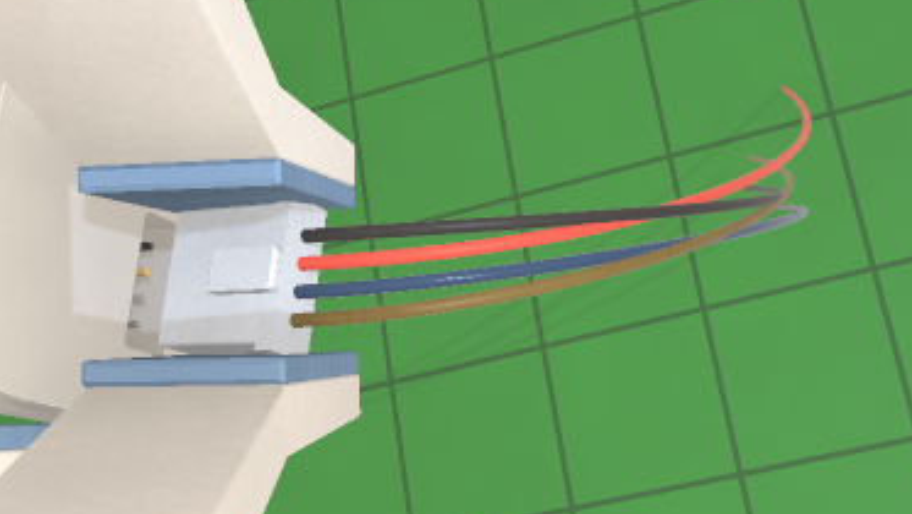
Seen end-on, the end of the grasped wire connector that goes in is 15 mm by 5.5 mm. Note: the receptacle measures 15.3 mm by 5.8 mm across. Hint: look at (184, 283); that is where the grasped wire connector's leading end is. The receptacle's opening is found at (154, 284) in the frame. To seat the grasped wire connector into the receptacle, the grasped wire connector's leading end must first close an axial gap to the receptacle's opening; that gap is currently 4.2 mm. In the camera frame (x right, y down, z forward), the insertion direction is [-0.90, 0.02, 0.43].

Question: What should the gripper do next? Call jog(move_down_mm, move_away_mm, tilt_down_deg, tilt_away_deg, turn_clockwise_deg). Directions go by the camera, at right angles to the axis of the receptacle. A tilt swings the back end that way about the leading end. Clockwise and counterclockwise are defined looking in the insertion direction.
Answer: jog(0.0, -0.1, 0, 0, 0)
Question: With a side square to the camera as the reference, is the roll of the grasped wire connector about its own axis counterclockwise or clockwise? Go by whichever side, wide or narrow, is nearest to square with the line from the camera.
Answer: clockwise
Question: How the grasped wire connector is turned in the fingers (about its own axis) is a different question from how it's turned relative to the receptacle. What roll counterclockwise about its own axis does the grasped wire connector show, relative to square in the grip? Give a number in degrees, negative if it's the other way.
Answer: -14
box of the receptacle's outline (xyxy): [123, 210, 183, 357]
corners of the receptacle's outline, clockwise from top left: (146, 210), (183, 226), (163, 357), (123, 346)
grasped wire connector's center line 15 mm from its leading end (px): (295, 278)
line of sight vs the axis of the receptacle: 45 degrees
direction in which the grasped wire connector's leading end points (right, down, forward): [-0.90, 0.02, 0.43]
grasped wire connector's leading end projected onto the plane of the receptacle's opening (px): (155, 284)
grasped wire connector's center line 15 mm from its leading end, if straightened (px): (295, 278)
